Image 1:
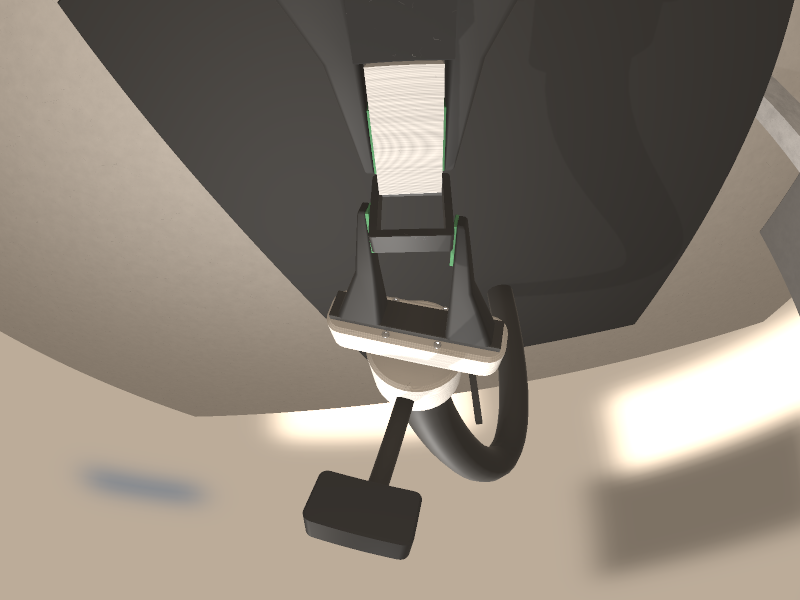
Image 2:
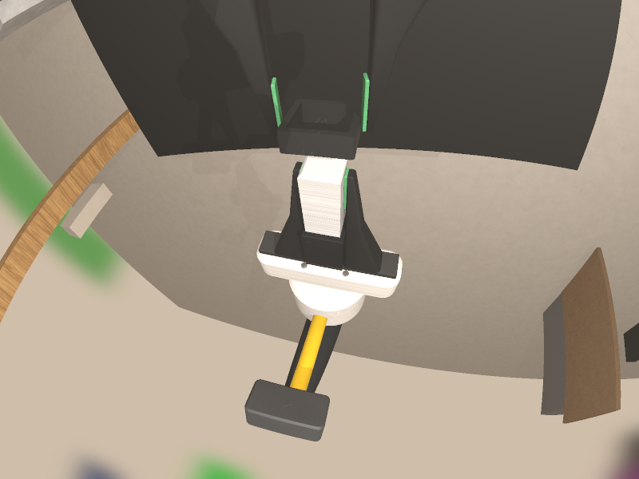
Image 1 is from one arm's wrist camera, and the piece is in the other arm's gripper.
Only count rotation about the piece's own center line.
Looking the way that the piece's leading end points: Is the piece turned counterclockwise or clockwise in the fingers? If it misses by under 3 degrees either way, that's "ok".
clockwise
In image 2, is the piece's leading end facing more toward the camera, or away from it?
away
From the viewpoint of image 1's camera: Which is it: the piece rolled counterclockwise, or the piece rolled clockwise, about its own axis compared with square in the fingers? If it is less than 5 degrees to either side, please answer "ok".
counterclockwise
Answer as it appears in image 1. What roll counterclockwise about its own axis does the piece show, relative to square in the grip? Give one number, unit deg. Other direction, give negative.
+13
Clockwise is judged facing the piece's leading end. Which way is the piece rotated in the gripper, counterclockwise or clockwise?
counterclockwise
